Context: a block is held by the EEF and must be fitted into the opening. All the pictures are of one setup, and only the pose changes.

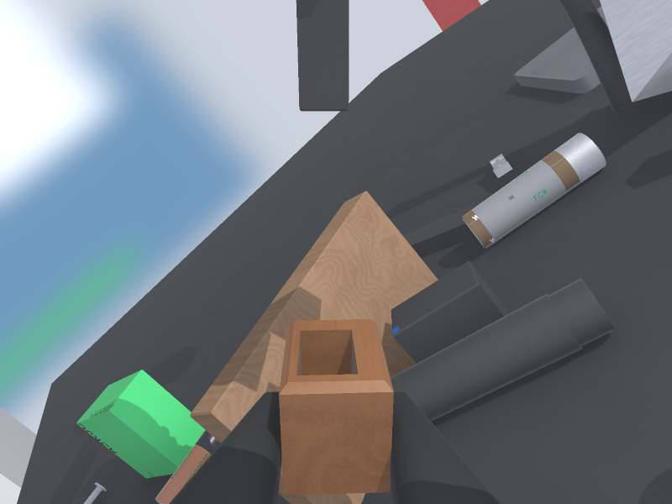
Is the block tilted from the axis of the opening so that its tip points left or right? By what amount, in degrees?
0 deg

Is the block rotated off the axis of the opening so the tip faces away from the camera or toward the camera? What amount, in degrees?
0 deg
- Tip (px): (323, 109)
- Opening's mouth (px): (326, 350)

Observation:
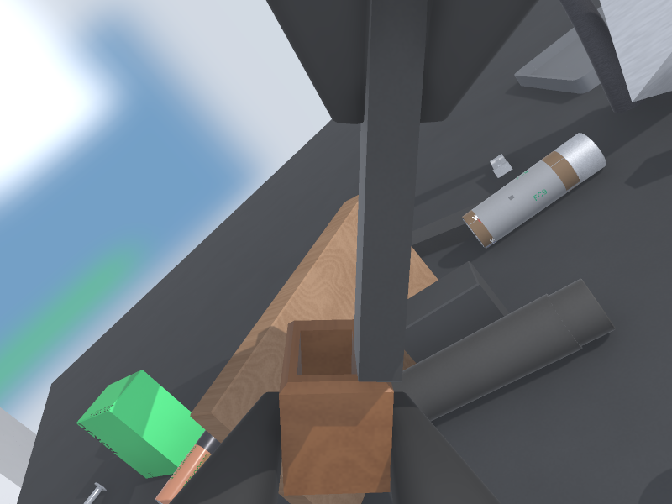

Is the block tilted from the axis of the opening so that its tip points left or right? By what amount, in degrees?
1 deg left

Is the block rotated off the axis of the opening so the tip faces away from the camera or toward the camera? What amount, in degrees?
0 deg

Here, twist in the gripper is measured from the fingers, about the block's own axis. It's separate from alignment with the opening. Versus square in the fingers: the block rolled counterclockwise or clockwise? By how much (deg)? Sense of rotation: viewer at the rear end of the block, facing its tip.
0 deg
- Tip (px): (376, 362)
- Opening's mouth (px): (326, 350)
